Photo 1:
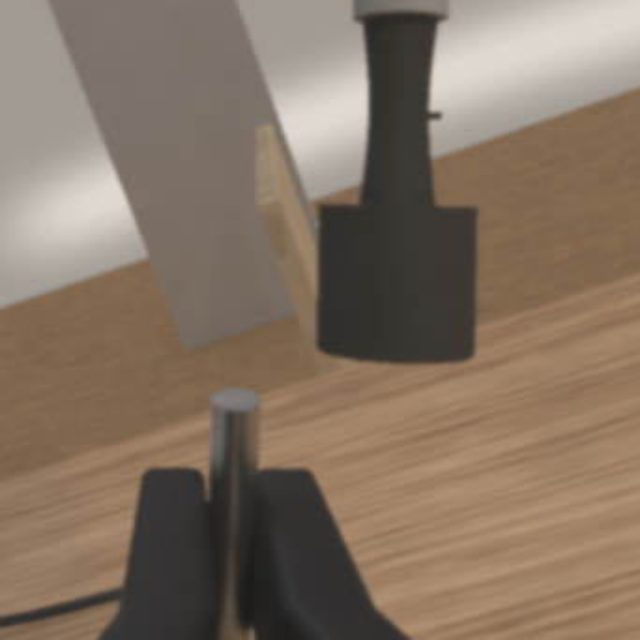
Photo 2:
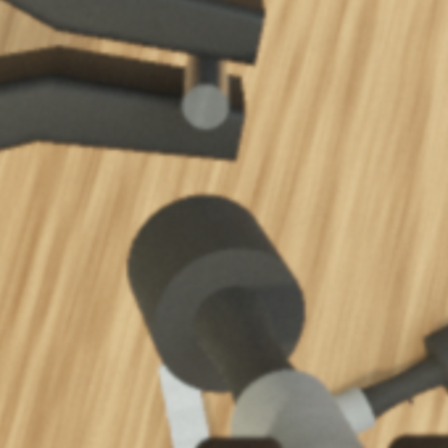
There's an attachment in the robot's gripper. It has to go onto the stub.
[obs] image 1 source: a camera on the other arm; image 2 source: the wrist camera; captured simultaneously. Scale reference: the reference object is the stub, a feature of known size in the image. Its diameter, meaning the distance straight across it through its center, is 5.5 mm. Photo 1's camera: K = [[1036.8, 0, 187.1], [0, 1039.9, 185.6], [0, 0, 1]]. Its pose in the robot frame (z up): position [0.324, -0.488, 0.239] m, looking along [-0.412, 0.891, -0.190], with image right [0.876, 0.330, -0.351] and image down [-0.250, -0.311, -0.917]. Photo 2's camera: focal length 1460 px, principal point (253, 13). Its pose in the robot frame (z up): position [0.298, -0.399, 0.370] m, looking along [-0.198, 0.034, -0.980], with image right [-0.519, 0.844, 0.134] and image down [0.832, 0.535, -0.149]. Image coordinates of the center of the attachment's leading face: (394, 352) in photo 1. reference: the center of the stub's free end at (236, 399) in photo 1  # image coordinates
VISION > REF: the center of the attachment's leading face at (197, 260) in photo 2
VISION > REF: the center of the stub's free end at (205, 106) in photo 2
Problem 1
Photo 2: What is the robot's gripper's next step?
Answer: Swing the attachment's back end 13.6 degrees left and 2.4 degrees toward the camera, pivoting on its leading end. Move the attachment 0.6 mm right and 17.9 mm toward the camera. Then guide it straight on.
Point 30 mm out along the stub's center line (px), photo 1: (246, 130)
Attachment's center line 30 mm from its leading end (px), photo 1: (399, 83)
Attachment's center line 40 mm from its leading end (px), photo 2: (291, 434)
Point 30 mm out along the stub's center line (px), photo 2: (204, 189)
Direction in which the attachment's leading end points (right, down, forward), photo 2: [-0.26, -0.26, 0.93]
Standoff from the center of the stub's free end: 4.8 mm
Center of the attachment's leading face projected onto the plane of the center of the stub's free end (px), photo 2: (197, 245)
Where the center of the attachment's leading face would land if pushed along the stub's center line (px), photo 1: (391, 391)
